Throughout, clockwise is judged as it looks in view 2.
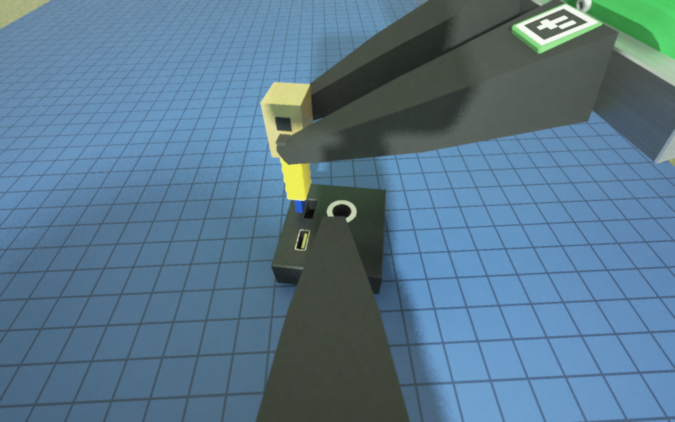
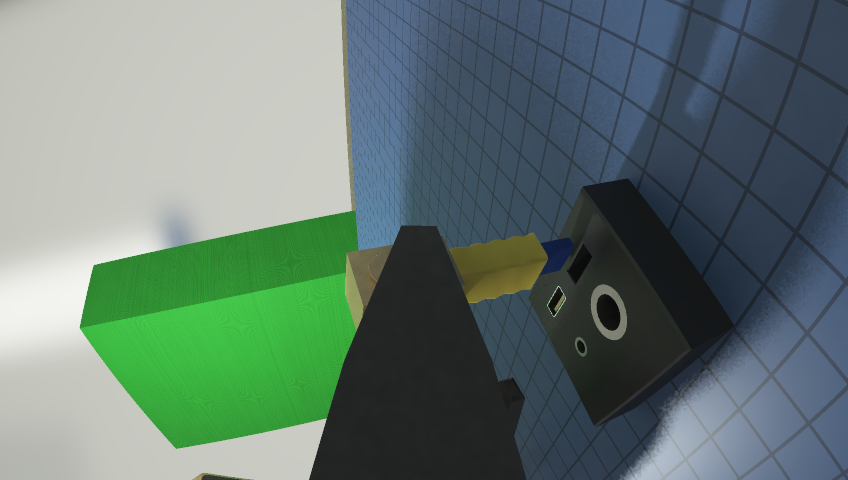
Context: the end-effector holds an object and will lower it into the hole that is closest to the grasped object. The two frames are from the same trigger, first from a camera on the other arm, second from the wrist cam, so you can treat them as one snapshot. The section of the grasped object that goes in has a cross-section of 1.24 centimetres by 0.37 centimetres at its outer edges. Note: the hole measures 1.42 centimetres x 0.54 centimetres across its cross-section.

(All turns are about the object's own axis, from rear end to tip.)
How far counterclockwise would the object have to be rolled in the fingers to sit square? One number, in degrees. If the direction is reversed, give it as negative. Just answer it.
15
